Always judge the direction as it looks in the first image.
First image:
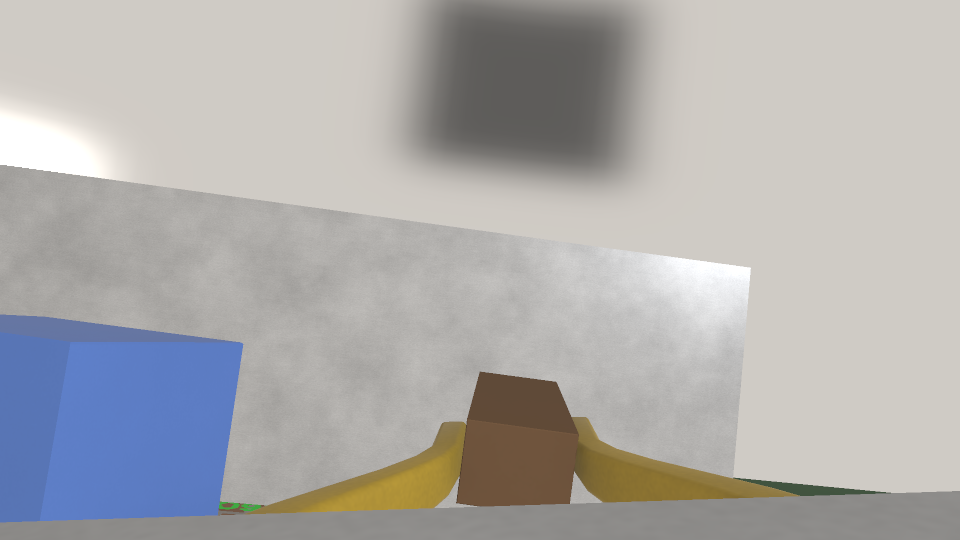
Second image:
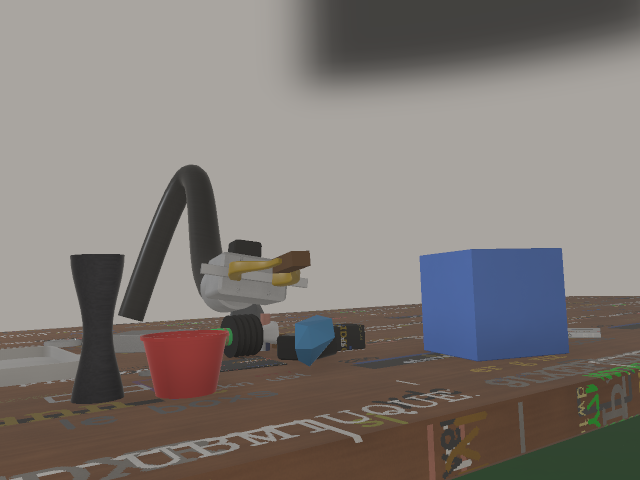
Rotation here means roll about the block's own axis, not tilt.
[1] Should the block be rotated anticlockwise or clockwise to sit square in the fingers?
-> Anticlockwise
